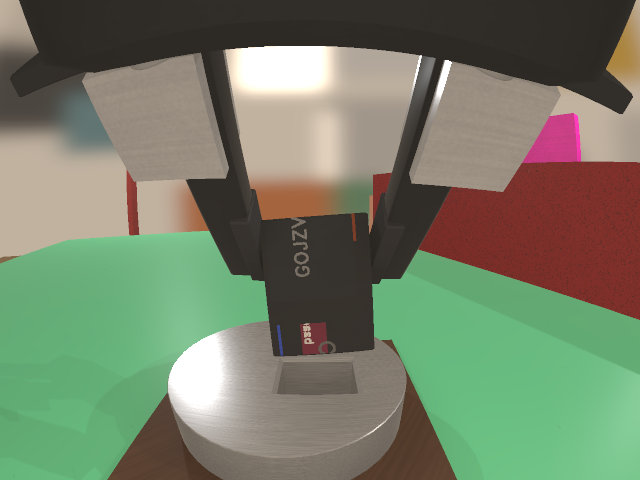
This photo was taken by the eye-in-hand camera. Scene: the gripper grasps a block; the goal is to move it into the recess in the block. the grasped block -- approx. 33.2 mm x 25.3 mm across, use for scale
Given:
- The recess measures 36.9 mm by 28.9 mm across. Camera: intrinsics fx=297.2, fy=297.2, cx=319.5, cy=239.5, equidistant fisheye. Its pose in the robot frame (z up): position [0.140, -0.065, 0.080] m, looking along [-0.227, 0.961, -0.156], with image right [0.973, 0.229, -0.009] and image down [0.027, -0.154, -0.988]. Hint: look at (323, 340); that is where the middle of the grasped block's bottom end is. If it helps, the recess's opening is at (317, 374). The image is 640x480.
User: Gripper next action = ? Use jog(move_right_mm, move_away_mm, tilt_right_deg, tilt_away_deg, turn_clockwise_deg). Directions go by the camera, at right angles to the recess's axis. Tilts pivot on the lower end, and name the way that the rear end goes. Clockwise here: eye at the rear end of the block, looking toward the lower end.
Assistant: jog(-2.7, 25.4, 4, -6, 0)

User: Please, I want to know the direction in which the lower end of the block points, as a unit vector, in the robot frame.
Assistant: [0.09, -0.09, -0.99]

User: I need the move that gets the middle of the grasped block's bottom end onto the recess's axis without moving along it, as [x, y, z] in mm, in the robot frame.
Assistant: [-8.5, 24.1, 0.0]

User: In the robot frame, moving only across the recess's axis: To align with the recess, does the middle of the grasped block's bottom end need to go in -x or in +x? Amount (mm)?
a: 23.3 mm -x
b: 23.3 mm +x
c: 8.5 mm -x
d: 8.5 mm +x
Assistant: c

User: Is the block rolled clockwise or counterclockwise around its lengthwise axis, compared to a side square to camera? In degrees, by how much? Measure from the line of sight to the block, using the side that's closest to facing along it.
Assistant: Clockwise, 1.0°

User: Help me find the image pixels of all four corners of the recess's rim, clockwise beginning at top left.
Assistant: (283, 358), (352, 358), (358, 390), (276, 391)

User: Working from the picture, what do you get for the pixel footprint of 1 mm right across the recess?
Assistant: 2.1

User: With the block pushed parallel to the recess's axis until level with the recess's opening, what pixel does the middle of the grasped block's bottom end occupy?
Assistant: (323, 407)

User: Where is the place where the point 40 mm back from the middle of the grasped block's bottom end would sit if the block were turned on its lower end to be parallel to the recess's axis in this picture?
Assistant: (322, 231)
